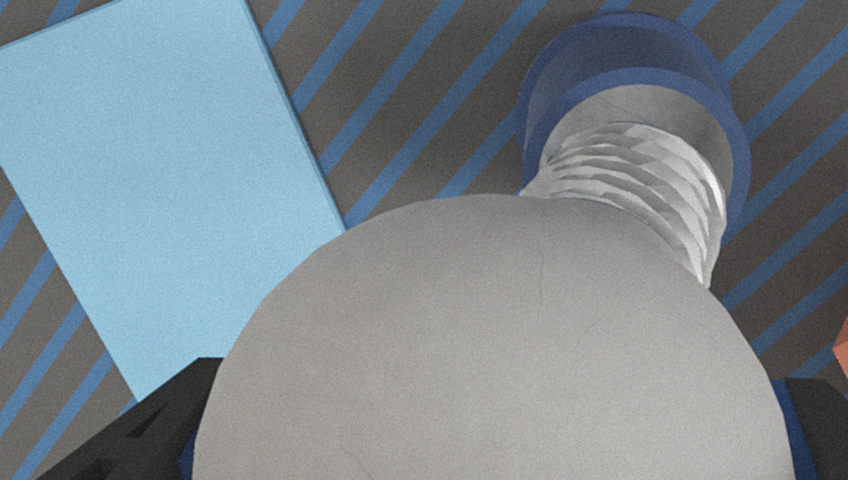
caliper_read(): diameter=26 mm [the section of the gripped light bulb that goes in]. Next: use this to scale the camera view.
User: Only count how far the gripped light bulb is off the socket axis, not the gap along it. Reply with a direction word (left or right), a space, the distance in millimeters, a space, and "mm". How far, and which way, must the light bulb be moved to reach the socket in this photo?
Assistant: right 1 mm
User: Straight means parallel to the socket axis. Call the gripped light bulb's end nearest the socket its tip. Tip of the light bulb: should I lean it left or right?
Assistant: Left.
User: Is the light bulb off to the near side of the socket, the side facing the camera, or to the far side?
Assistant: far
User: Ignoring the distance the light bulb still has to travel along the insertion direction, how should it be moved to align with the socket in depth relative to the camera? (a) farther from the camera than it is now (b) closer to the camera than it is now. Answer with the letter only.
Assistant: b
